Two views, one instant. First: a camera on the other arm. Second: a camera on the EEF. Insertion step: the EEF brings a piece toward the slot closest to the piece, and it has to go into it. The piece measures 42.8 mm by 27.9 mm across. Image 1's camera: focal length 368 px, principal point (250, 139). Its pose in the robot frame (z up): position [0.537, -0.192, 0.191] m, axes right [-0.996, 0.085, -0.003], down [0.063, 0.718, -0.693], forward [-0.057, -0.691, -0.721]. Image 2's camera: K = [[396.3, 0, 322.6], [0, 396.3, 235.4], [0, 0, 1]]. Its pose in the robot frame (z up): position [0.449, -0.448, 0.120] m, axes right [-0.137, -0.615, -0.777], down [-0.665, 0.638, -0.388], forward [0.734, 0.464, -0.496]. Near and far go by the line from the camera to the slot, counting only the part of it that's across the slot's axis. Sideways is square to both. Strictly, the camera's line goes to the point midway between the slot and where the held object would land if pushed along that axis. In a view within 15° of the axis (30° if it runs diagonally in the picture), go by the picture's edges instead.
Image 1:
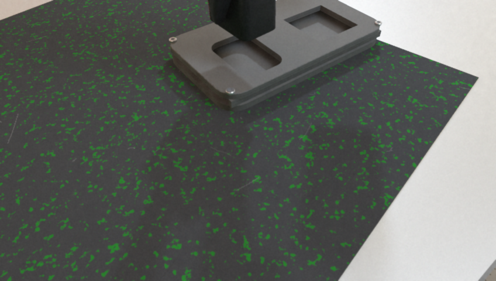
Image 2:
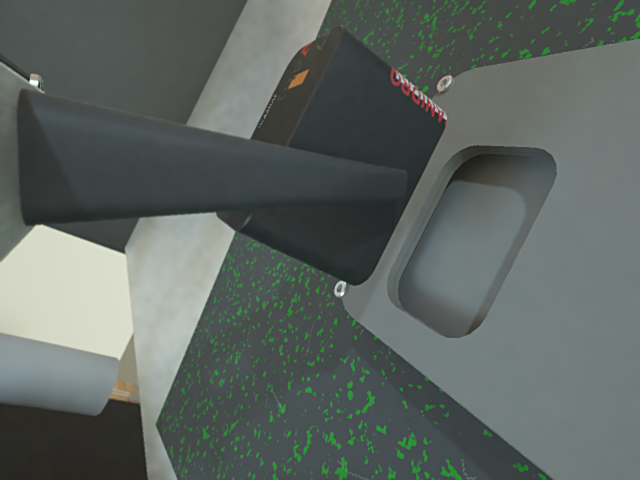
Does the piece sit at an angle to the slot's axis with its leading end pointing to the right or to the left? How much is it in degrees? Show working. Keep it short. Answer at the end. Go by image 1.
Leading end at (242, 23)
10 mm back along its center line: (241, 8)
If it were straight, that would be at (241, 8)
The difference has a component of 0.6 px to the left
At about 1.54 px/mm, that's 0.6 / 1.54 = 0.4 mm
Its rear end leans asin(0.4 / 10) = 2° that way, so its leading end points to the right
=> right, 2 deg
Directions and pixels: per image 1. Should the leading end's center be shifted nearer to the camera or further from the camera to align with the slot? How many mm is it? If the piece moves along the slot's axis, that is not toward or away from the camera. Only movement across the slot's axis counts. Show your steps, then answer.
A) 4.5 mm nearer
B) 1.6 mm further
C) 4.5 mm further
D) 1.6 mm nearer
Image 1: leading end at (242, 23), slot at (245, 53)
Image 2: leading end at (374, 193), slot at (459, 233)
Let g be the gap along the axis, d the offset away from image 1's camera, and s the offset to the right in image 1
s ≈ -2.4 mm
In image 1 it looks 19.7 mm out along the axis: 0.84 g + 0.54 d = 19.7
In image 2 it looks 3.2 mm across the axis (down is positive): -0.92 d + 0.4 s = 3.2
Solving: g = 26.4 mm, d = -4.5 mm
=> C
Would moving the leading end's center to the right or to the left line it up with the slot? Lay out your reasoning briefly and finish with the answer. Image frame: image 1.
Leading end at (242, 23), slot at (245, 53)
Gap along the axis ≈ 26.4 mm
Pushed straight in, it lands at (242, 56)
Its miss has a component of 3.3 px to the left
Scale that way ≈ 1.38 px/mm
Offset = 3.3 / 1.38 = 2.4 mm
=> right
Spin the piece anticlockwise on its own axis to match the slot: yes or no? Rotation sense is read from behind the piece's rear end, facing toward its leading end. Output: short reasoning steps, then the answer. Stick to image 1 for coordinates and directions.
Across its leading end, its midline runs from (225, 30) to (258, 15)
Matched to the slot, that would run from (224, 30) to (258, 16)
So it's rolled about 2° anticlockwise
=> no
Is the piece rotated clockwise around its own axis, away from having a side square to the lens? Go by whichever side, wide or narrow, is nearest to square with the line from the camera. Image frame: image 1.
no
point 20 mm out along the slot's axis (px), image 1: (245, 28)
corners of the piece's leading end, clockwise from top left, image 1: (207, 18), (239, 4), (278, 28), (245, 43)
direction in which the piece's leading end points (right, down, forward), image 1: [0.04, 0.68, 0.73]
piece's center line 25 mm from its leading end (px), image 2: (287, 139)
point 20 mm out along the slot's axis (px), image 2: (408, 199)
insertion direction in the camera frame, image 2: [0.78, 0.39, 0.50]
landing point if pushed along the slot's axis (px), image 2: (443, 236)
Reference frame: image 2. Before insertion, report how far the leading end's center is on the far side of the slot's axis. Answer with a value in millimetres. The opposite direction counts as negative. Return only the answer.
4.0
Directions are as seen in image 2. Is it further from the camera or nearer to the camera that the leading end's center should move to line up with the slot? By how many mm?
nearer, 4.0 mm
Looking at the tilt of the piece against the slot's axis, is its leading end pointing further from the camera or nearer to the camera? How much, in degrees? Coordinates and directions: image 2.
nearer, 2 deg
